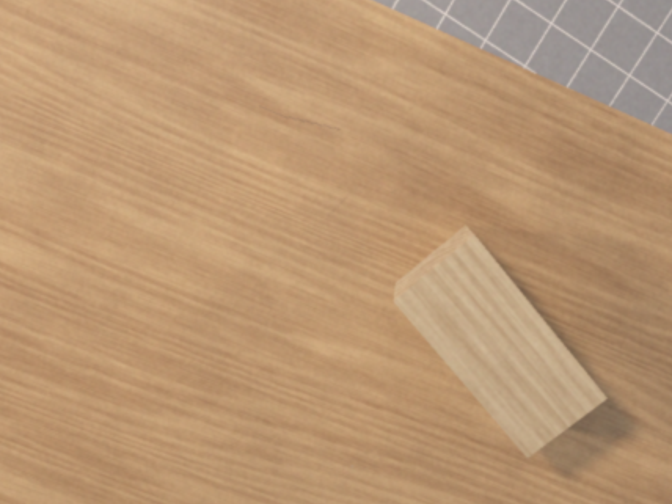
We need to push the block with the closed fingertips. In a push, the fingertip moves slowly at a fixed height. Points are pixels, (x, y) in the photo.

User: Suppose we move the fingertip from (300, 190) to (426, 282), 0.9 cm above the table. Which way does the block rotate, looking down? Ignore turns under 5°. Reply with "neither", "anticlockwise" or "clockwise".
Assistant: neither

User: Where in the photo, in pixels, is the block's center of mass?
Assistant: (495, 337)

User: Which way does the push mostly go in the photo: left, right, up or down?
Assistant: right
